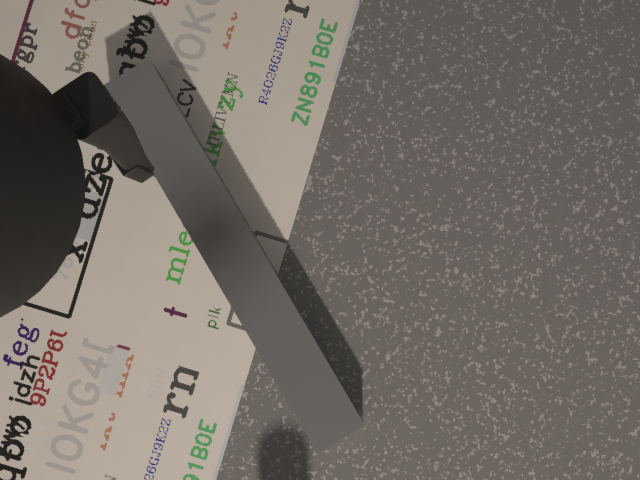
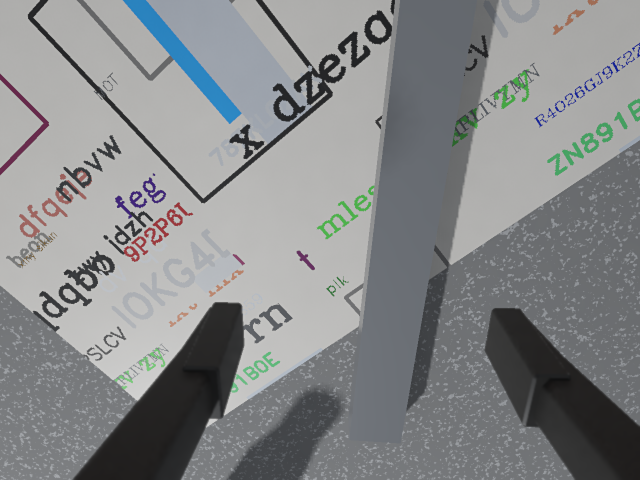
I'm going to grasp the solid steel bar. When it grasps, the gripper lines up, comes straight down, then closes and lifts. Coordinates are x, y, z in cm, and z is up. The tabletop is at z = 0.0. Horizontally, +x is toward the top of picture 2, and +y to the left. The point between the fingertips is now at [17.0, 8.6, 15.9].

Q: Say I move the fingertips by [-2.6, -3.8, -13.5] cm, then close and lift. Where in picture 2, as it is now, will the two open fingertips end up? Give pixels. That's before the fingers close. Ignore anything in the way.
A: [359, 230] and [473, 232]

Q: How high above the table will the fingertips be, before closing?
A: 2.4 cm

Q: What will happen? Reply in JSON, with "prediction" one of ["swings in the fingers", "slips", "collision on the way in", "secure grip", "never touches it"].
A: {"prediction": "never touches it"}
